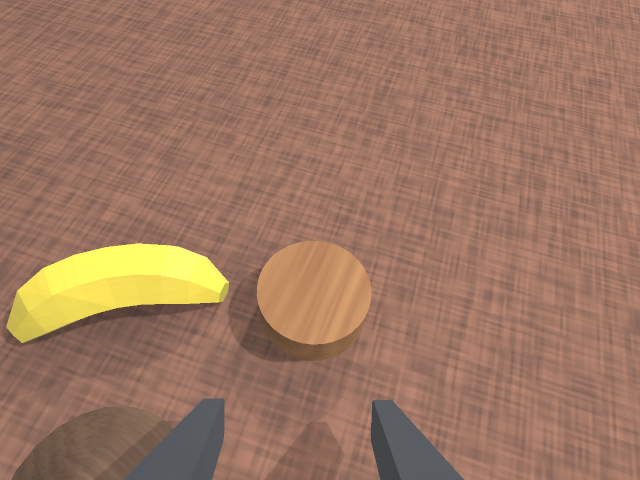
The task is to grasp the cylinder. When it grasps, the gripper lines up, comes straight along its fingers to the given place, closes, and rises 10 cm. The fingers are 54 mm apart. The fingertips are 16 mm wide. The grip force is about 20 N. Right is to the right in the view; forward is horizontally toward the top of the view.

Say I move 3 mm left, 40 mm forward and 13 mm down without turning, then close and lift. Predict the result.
A finger hits the cylinder on the way in.

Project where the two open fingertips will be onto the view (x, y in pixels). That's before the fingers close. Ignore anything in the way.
(231, 326) and (354, 328)
